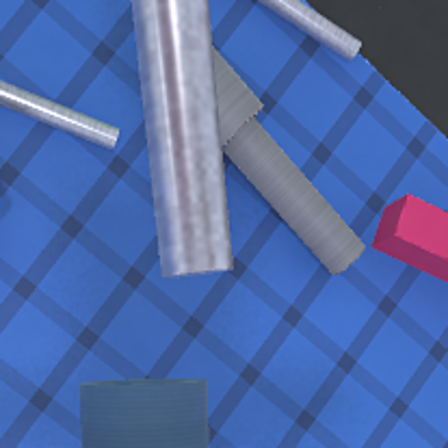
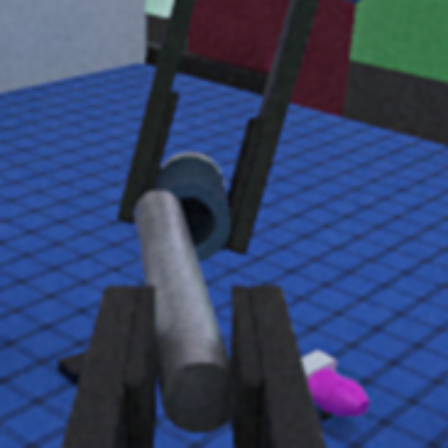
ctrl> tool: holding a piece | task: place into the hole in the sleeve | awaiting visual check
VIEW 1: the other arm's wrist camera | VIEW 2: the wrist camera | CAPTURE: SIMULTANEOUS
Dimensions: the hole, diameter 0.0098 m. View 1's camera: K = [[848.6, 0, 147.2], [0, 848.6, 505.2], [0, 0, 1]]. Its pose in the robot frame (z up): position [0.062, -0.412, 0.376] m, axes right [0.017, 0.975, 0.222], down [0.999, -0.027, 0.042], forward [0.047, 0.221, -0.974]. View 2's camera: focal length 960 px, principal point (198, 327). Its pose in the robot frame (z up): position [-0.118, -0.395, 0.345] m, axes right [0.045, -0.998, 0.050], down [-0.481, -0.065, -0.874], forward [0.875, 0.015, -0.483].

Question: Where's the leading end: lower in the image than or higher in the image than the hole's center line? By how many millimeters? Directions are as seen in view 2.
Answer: 5 mm higher

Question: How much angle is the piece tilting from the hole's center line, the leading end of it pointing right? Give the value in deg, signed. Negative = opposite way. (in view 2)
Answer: -5.2

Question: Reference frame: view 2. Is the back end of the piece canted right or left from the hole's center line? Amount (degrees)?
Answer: 5.2° right
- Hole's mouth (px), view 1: (143, 381)
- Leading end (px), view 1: (197, 273)
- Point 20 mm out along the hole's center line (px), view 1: (138, 209)
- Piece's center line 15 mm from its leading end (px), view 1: (183, 135)
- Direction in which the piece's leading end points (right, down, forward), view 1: [0.12, 0.97, 0.21]
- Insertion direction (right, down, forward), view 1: [0.03, 0.98, 0.20]
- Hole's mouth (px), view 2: (189, 223)
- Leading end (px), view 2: (158, 213)
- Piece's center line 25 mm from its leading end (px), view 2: (167, 254)
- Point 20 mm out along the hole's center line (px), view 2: (188, 253)
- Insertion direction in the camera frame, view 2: [-0.01, -0.35, 0.94]
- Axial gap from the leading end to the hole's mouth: 12 mm
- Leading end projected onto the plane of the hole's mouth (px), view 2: (160, 197)
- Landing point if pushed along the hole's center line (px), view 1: (199, 381)

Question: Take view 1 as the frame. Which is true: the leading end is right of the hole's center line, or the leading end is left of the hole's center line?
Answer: Right
